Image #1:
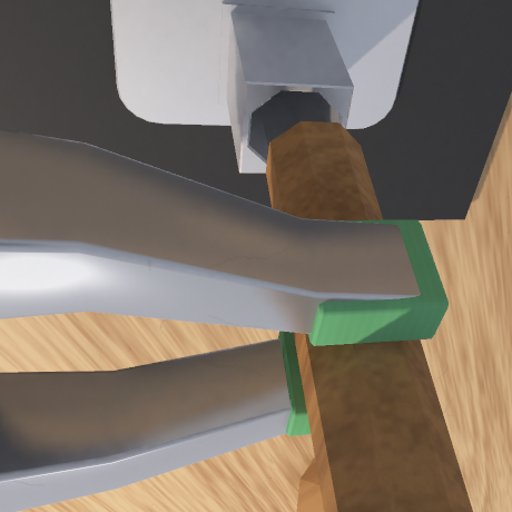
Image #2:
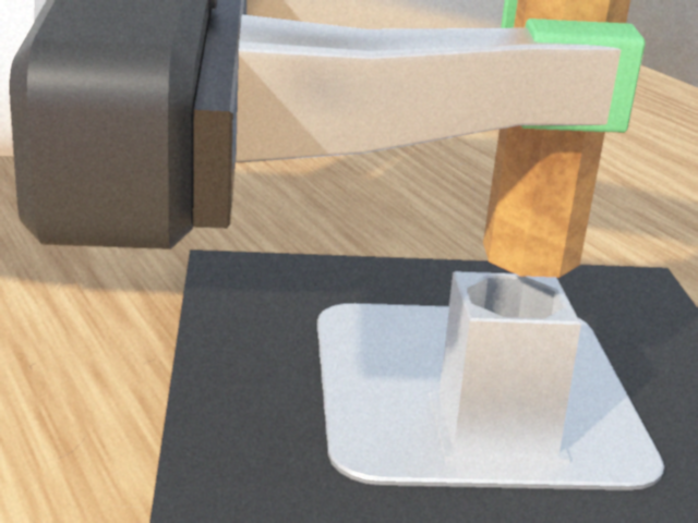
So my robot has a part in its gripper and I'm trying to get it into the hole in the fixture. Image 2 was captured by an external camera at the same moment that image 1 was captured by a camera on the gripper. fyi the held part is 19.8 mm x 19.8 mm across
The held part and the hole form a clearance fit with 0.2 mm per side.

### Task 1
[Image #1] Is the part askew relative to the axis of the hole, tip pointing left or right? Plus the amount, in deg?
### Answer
2° right

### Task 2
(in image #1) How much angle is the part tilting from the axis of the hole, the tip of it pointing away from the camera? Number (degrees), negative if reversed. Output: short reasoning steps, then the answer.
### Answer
If it were straight, the part would be seen about 37° from end-on
It's seen about 42° from end-on
Its rear end leans 42 - 37 = 5° away from the camera, so its tip points towards the camera
Answer: -5

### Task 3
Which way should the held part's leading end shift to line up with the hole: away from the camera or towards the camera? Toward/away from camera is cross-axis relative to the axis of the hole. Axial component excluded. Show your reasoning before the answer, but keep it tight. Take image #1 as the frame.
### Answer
Image #1: tip at [313, 158], hole at [295, 131]
Image #2: tip at [530, 253], hole at [514, 295]
Let g be the gap along the axis, d the offset away from image #1's camera, and s the offset to the right in image #1
s ≈ 2.1 mm
In image #1 it looks 6.4 mm out along the axis: 0.57 g + 0.82 d - 0.01 s = 6.4
In image #2 it looks 9.6 mm out along the axis: 0.91 g - 0.35 d + 0.24 s = 9.6
Solving: g = 10.3 mm, d = 0.7 mm
Answer: Towards
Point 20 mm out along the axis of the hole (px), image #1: [310, 186]
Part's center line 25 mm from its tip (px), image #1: [333, 243]
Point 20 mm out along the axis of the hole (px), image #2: [526, 211]
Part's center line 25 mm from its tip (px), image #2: [548, 147]
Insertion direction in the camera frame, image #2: [-0.07, 0.91, 0.40]
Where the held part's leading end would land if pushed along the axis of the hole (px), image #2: [524, 296]
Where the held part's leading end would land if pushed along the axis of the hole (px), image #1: [305, 131]

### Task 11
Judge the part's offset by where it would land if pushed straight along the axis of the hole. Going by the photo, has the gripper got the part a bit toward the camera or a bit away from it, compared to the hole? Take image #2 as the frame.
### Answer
A bit away from the camera, 0.7 mm.

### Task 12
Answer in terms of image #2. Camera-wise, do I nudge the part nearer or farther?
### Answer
nearer
